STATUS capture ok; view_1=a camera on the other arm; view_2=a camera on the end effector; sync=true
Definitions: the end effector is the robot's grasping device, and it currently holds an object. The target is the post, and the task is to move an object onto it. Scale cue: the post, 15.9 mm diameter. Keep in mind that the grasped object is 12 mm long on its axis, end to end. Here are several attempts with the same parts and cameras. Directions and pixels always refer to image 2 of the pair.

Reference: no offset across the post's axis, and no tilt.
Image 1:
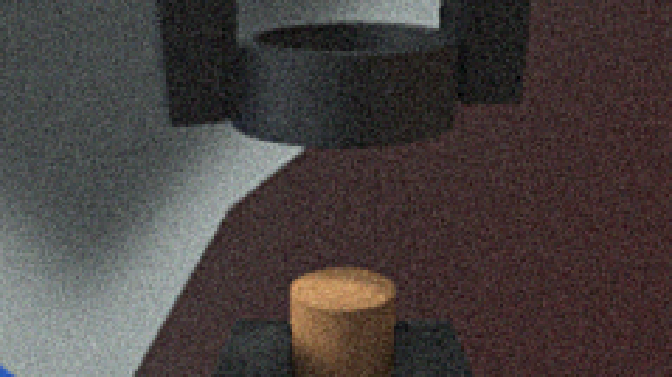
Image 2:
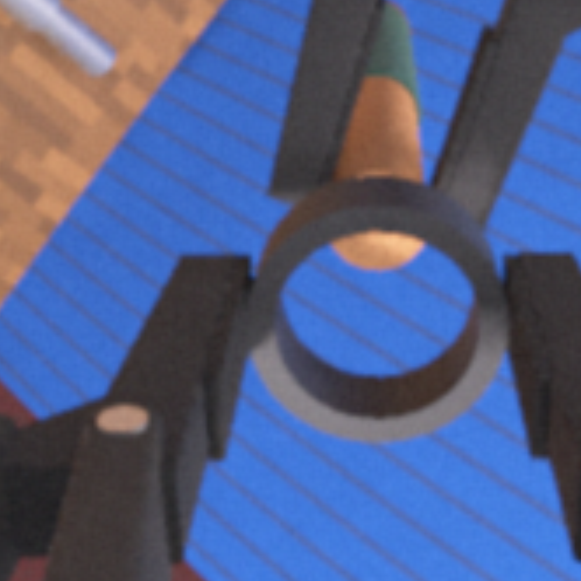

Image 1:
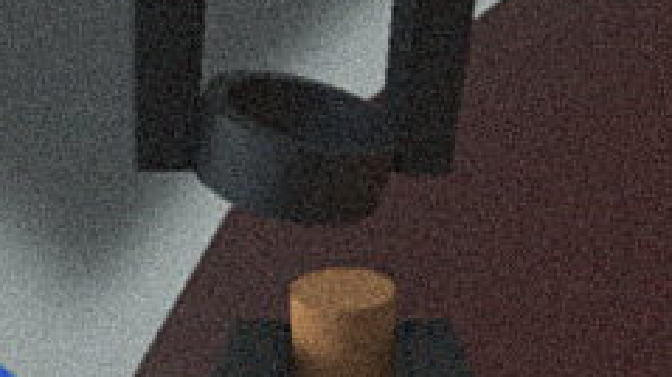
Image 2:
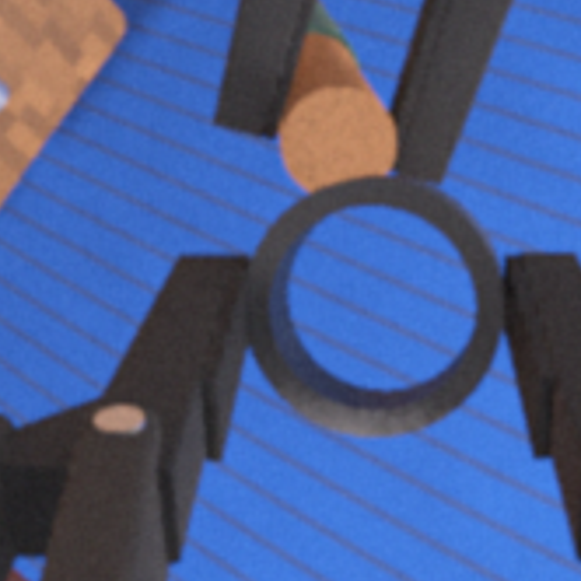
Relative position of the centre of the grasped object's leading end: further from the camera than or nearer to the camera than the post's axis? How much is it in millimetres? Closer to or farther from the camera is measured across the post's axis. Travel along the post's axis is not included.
further, 18.3 mm
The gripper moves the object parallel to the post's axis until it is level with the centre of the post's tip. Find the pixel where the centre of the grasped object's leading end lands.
(372, 266)

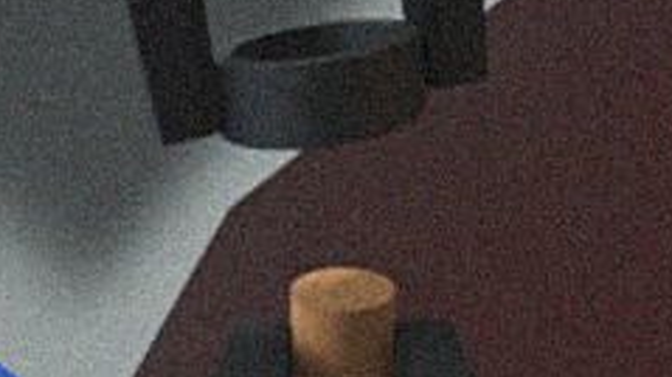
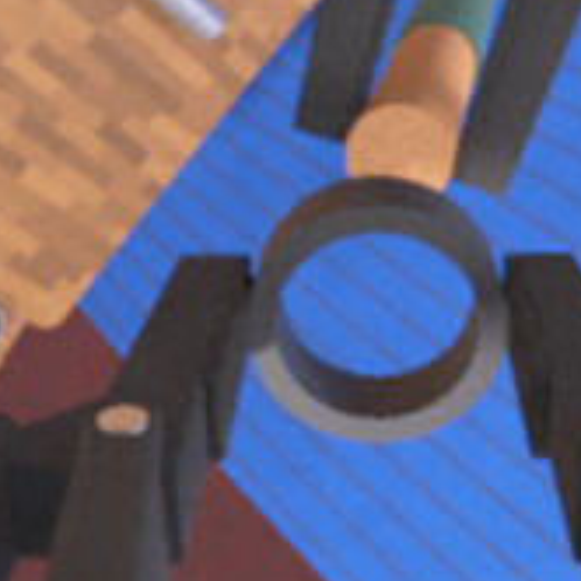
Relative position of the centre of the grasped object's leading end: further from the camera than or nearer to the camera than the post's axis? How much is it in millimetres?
further, 10.4 mm
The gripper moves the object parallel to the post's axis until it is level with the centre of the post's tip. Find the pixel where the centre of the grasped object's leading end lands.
(398, 226)
